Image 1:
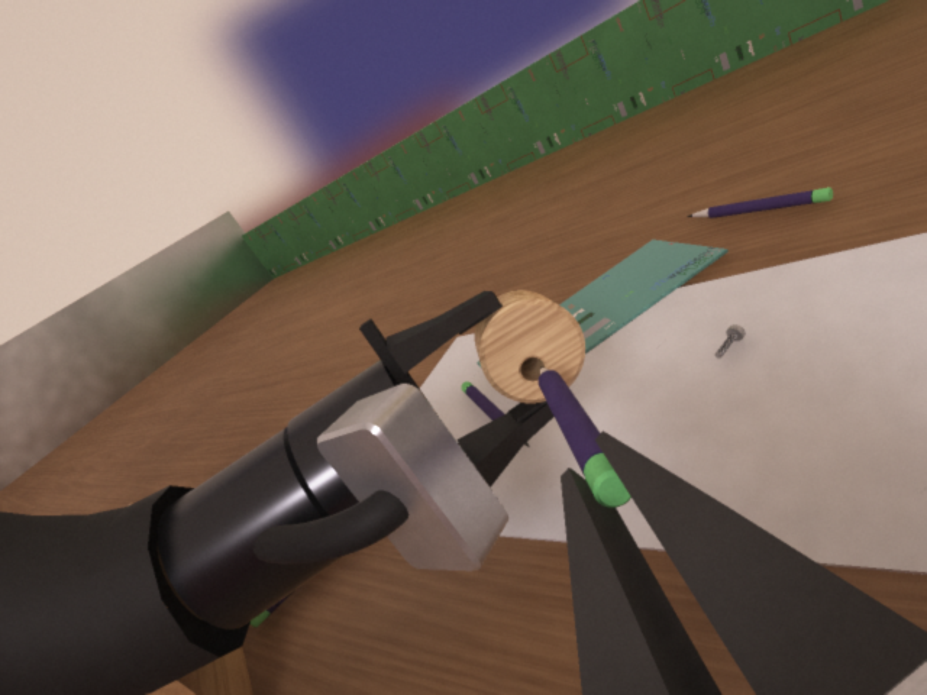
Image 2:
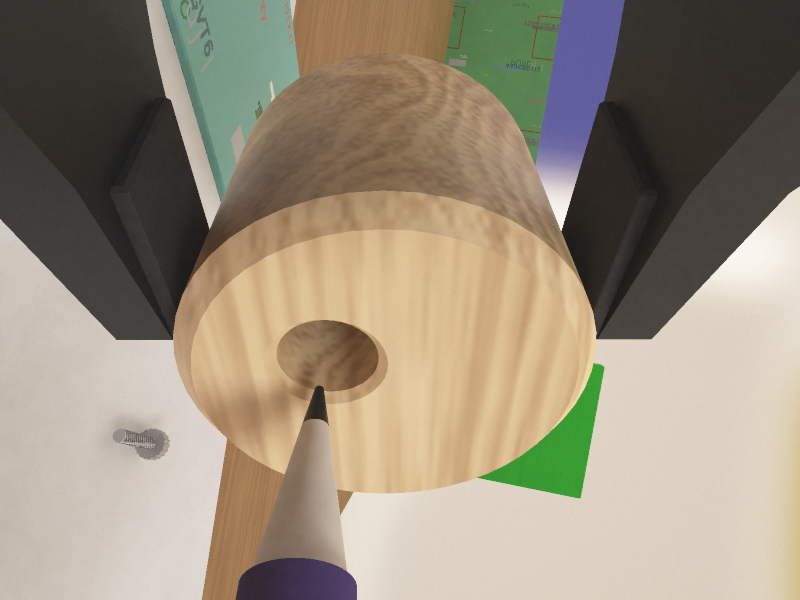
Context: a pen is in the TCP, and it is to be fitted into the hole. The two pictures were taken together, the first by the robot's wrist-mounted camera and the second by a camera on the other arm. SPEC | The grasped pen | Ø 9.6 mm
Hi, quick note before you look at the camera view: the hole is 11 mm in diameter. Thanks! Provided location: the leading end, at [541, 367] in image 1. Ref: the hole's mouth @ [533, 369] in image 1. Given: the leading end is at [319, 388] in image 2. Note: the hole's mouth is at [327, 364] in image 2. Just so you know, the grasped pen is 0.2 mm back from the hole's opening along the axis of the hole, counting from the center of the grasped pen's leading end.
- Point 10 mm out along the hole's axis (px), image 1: [537, 375]
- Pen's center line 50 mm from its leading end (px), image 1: [563, 404]
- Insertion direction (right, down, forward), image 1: [-0.04, -0.21, 0.98]
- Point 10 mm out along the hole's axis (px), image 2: [318, 442]
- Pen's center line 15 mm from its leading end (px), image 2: [306, 510]
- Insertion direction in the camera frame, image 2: [-0.01, -0.65, 0.76]
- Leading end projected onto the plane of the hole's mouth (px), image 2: [319, 387]
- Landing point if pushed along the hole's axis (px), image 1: [541, 367]
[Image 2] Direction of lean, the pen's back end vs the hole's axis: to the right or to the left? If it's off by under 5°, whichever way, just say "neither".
neither
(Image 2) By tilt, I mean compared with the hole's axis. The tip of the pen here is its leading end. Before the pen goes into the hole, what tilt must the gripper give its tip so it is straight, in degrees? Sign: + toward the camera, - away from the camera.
+2.0°
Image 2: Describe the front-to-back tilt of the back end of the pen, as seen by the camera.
Leaning toward the camera
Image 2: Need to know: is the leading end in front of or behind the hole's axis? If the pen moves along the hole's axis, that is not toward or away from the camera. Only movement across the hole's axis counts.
Behind
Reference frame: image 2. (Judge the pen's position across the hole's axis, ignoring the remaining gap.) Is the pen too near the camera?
No
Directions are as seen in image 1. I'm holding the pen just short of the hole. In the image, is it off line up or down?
up
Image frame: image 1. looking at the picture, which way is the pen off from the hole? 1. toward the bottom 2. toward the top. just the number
2
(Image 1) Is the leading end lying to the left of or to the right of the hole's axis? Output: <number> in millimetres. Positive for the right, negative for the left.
3.7
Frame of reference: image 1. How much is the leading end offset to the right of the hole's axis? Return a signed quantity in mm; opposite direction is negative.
3.7
